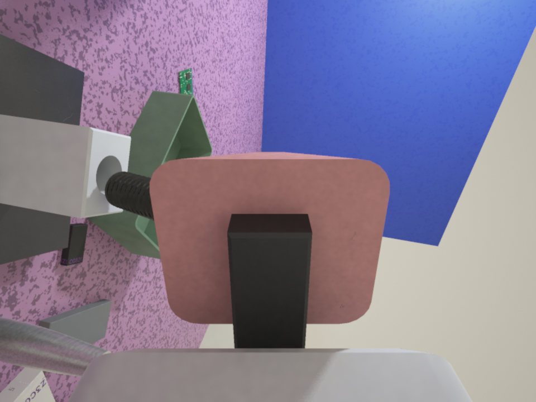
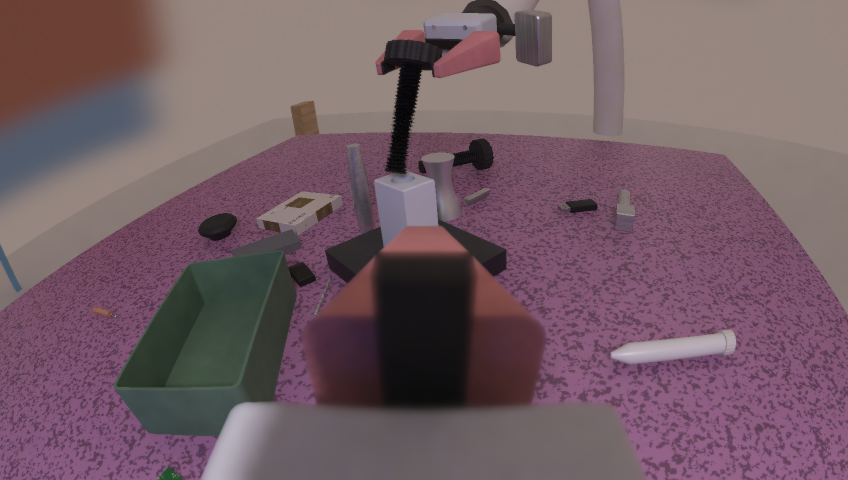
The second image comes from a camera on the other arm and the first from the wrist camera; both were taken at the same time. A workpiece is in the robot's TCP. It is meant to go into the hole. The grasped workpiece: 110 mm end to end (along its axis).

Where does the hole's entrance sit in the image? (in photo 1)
x=109, y=175
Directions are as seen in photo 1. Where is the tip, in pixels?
x=121, y=189
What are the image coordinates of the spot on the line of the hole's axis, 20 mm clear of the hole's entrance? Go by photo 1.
x=144, y=181
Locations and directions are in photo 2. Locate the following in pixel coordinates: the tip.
x=395, y=172
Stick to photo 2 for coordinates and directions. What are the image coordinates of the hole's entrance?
x=402, y=179
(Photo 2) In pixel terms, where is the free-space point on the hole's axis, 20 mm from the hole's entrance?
x=400, y=156
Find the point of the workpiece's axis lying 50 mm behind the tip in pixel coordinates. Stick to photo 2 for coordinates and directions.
x=403, y=114
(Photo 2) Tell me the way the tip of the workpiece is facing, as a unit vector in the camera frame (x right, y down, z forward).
[-0.15, 0.96, 0.24]
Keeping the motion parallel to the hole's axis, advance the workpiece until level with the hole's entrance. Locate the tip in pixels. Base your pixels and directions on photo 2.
x=396, y=178
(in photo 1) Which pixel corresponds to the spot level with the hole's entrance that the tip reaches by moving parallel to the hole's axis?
x=111, y=187
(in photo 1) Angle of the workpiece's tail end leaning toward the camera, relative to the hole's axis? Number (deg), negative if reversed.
20
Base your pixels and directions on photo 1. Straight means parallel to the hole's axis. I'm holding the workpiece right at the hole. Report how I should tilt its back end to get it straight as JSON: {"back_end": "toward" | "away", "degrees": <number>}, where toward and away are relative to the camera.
{"back_end": "away", "degrees": 20}
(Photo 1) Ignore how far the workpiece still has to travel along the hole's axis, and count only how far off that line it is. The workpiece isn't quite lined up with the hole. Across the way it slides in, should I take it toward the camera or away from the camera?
toward
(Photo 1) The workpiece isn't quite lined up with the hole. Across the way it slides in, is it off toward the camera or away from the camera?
away
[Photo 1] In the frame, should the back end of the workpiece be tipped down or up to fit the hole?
up
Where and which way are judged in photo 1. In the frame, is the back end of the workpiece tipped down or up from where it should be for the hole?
down
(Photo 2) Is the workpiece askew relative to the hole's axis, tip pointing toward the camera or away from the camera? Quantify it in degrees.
toward, 14°
